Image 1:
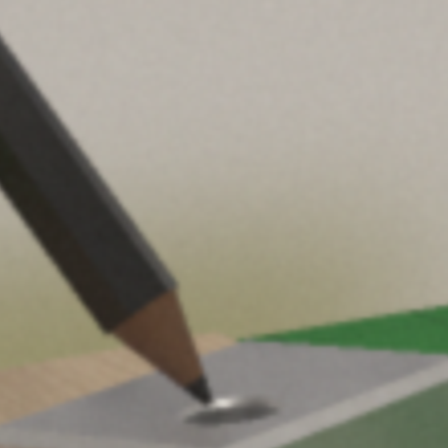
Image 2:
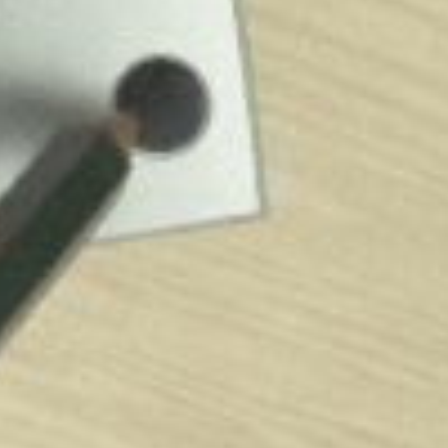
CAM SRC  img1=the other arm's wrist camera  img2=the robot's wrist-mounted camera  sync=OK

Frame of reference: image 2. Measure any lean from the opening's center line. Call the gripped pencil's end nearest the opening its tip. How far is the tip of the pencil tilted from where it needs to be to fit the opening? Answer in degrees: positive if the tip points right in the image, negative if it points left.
+26.2°

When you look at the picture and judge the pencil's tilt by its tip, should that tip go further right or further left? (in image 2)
The tip should go further left.

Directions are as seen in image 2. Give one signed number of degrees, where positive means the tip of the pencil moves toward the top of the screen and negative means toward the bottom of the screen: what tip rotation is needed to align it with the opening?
-17.7

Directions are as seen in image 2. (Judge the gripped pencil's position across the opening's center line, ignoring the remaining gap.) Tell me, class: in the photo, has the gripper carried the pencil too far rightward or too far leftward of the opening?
It has carried it too far leftward.
